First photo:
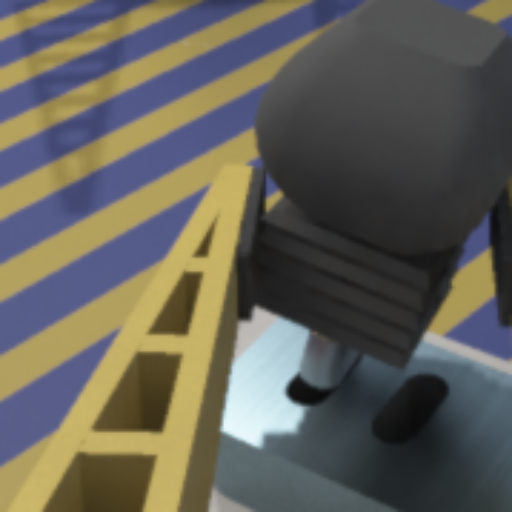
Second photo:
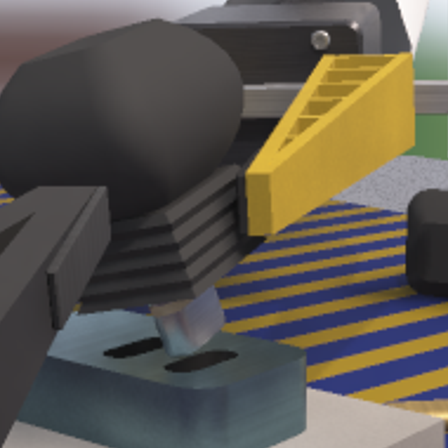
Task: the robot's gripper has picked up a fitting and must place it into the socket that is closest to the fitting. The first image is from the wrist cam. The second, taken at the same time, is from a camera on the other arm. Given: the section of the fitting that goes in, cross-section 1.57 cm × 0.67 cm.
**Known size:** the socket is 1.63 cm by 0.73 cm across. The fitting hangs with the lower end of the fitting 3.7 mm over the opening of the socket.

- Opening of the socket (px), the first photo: (324, 372)
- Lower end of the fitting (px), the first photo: (329, 360)
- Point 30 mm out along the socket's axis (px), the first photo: (316, 214)
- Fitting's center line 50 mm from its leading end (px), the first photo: (419, 69)
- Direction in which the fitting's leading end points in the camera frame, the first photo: [-0.26, 0.89, 0.36]
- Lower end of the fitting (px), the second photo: (197, 338)
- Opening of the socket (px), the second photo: (201, 361)
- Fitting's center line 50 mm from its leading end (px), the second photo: (104, 77)
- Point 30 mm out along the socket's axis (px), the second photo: (199, 197)
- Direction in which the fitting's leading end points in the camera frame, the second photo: [0.28, 0.92, 0.26]
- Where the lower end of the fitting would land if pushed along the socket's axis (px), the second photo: (197, 358)
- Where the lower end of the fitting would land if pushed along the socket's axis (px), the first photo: (330, 378)
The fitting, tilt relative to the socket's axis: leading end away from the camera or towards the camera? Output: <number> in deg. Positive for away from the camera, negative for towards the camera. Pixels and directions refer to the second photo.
3
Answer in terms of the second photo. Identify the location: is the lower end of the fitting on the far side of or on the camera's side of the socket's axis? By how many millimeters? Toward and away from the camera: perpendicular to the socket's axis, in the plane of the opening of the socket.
Far side, 1.7 mm
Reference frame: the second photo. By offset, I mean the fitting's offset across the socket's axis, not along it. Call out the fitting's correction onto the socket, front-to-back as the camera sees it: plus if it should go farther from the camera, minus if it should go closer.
-1.7 mm
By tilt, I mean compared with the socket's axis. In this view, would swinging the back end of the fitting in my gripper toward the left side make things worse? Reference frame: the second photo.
Yes
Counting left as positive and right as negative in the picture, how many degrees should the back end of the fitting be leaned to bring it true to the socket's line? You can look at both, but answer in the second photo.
-18°
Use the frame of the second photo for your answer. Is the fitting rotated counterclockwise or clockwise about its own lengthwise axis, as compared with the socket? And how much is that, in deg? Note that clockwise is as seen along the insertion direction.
Counterclockwise, 12°
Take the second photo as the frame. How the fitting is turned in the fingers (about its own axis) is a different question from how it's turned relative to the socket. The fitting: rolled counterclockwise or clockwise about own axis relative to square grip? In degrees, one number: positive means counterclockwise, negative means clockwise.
-18
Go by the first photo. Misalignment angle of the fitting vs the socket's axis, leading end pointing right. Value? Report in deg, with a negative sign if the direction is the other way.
-17
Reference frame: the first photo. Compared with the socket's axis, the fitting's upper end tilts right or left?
Right
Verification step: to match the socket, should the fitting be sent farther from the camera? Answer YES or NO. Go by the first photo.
YES
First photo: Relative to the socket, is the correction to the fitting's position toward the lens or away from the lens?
Away from the lens
